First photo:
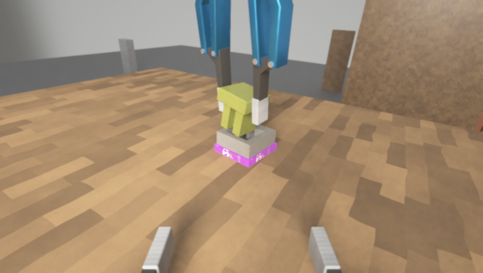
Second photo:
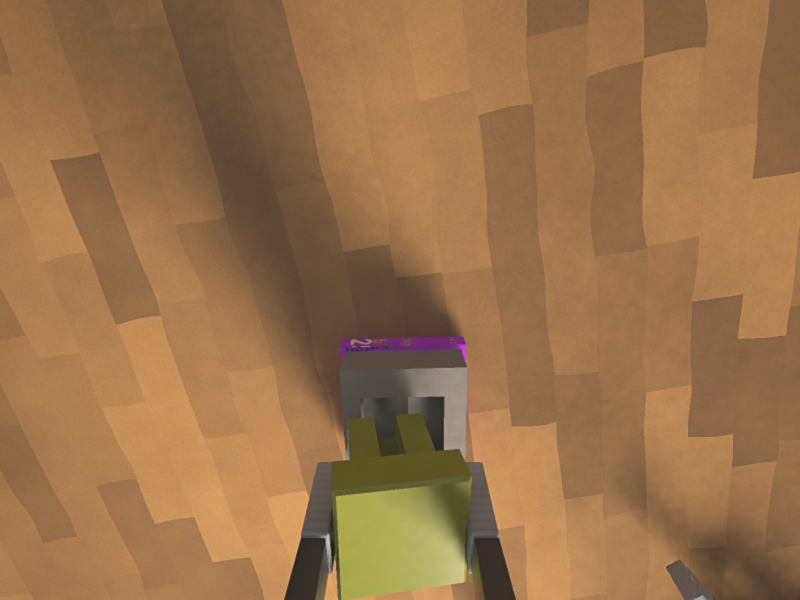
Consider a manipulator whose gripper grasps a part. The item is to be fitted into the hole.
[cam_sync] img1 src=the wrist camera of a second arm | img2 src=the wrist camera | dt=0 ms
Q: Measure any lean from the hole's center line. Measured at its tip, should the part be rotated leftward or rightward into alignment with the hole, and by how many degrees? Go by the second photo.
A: Rightward, 9°
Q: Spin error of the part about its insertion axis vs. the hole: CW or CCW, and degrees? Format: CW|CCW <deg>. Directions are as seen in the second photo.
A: CW 2
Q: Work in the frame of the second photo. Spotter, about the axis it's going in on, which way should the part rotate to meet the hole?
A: Counterclockwise
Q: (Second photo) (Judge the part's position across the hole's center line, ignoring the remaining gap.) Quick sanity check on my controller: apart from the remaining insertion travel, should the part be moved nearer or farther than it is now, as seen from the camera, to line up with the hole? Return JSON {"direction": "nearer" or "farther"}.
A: {"direction": "nearer"}
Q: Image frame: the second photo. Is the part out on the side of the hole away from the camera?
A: Yes
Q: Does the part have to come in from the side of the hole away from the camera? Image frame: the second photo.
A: Yes
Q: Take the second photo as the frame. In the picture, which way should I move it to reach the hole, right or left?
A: right
